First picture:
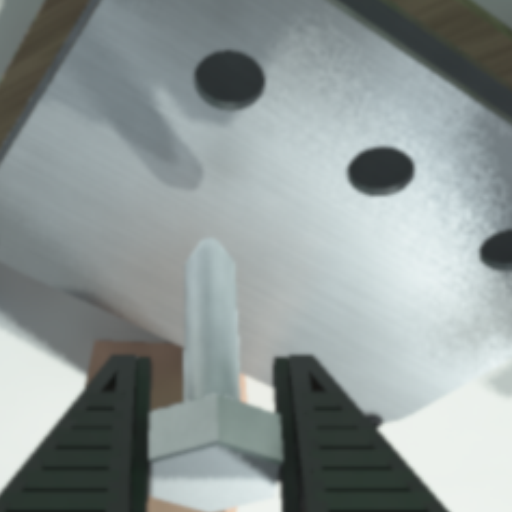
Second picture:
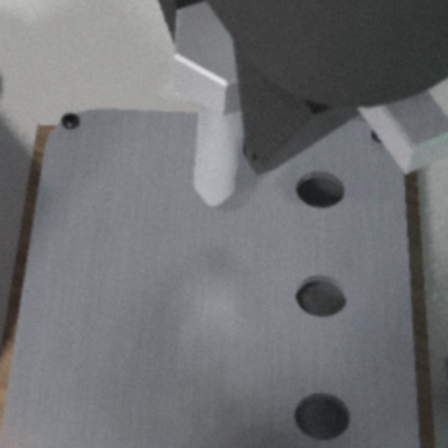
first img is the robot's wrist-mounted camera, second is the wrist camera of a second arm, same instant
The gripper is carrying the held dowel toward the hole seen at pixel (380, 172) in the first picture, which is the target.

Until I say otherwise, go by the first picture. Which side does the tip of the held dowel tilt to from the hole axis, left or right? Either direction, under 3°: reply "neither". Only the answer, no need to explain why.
left
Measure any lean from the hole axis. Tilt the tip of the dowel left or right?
Right
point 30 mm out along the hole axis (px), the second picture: (334, 205)
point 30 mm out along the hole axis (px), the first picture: (382, 301)
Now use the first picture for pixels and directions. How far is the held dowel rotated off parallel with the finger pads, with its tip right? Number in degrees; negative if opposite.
0
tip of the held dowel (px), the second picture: (213, 199)
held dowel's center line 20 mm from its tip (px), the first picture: (211, 330)
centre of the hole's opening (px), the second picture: (321, 295)
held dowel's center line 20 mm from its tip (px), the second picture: (218, 140)
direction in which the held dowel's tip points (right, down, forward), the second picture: [-0.09, 0.37, 0.92]
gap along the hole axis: 10 mm
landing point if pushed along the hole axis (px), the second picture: (213, 228)
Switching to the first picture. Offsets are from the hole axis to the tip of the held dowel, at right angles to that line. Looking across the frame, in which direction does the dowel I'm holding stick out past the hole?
To the left.
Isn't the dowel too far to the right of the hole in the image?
No
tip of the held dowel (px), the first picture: (209, 245)
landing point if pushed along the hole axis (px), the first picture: (214, 207)
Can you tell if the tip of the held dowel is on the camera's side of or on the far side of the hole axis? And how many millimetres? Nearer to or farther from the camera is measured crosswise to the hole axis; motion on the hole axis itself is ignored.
11 mm to the far side
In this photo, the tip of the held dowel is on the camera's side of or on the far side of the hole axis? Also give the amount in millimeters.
11 mm to the far side
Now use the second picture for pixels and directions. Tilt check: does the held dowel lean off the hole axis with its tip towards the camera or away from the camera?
away
